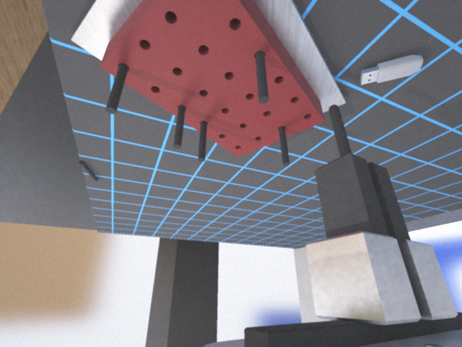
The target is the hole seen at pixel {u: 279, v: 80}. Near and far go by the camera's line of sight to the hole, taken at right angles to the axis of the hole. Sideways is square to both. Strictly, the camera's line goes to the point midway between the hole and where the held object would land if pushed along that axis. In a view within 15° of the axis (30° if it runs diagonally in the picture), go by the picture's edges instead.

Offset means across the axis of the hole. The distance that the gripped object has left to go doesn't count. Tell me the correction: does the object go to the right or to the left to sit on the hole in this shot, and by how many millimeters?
To the left, 29 millimeters
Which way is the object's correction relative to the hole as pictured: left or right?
Left
